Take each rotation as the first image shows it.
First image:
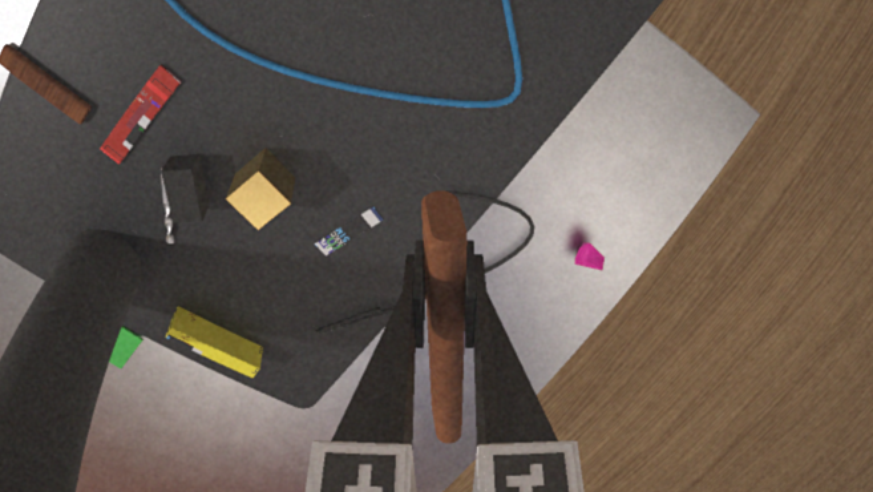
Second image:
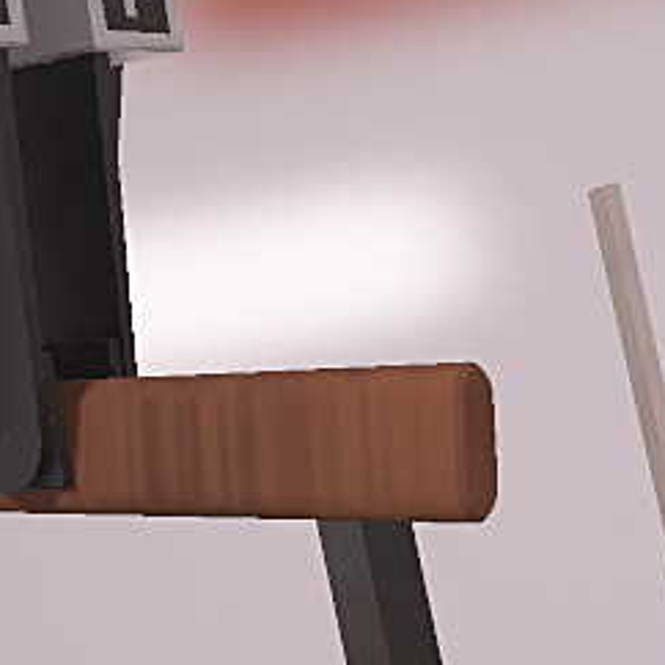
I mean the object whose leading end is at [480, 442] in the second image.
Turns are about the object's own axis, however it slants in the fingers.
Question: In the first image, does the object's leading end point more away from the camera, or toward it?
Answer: Away
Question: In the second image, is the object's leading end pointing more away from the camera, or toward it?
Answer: Toward
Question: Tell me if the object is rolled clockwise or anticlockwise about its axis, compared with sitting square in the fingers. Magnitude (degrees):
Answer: Anticlockwise, 9 deg
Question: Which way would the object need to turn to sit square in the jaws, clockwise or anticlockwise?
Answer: Clockwise
